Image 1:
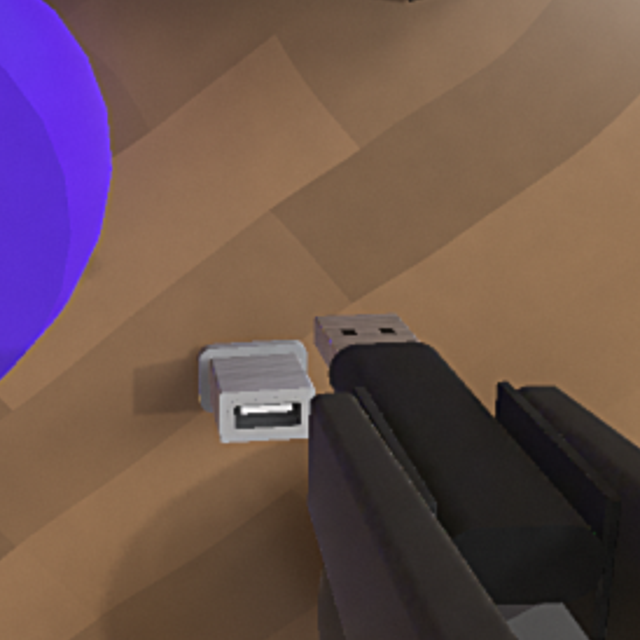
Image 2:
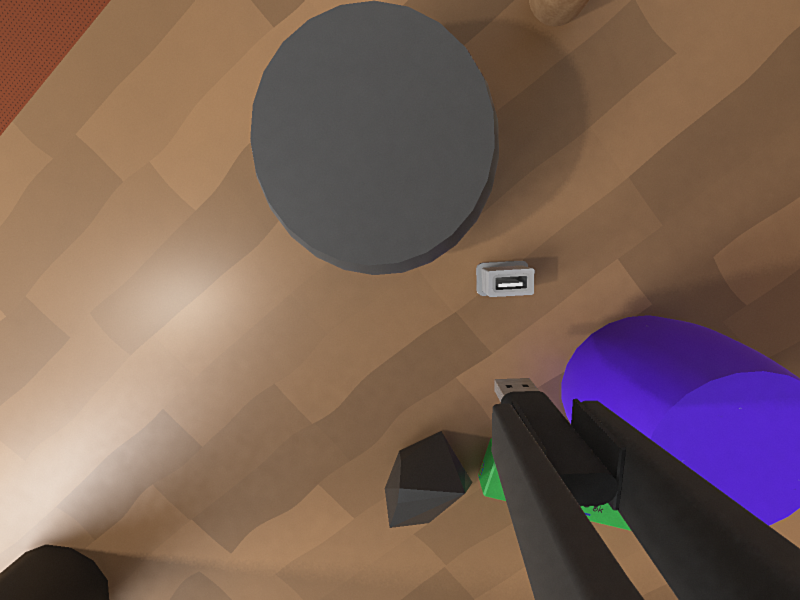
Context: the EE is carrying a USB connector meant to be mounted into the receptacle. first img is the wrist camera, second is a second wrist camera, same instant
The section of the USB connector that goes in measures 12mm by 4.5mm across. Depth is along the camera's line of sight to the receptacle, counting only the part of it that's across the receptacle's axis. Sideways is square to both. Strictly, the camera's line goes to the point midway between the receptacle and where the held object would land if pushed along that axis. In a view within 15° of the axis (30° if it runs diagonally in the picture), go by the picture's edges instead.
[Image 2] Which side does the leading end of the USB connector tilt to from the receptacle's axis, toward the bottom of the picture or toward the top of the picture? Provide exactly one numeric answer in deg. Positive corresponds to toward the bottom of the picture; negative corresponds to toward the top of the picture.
-1

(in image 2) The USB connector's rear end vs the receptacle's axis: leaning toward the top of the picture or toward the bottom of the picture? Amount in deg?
1 degree down

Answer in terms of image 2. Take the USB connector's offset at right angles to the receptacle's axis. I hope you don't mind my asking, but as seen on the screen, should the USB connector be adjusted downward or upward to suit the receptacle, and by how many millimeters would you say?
Upward, 31 mm

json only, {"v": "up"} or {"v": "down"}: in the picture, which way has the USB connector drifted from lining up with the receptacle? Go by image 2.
{"v": "down"}

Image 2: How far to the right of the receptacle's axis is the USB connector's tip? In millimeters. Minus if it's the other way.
-5

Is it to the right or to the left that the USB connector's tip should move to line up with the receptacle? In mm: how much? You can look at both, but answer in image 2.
5 mm right
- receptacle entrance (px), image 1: [267, 415]
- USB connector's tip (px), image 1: [354, 328]
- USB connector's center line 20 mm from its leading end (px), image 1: [406, 401]
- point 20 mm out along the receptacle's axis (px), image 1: [294, 485]
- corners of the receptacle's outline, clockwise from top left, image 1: [233, 405], [300, 401], [300, 425], [234, 429]
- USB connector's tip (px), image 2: [511, 384]
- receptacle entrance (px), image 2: [511, 282]
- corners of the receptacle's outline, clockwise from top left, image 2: [495, 277], [527, 275], [527, 288], [495, 290]
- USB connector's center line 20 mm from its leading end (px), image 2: [533, 417]
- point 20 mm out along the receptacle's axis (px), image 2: [528, 291]
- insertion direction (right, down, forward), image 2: [0.03, -0.20, 0.98]
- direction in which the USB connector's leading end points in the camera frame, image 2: [0.01, -0.22, 0.97]
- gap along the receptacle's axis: 26 mm
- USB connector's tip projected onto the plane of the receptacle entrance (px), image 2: [493, 356]
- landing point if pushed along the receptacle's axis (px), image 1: [307, 260]

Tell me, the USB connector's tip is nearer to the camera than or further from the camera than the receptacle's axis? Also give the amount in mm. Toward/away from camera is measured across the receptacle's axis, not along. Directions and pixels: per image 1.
25 mm nearer

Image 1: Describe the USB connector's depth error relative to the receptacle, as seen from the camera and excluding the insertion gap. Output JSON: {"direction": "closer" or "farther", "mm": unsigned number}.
{"direction": "closer", "mm": 25}
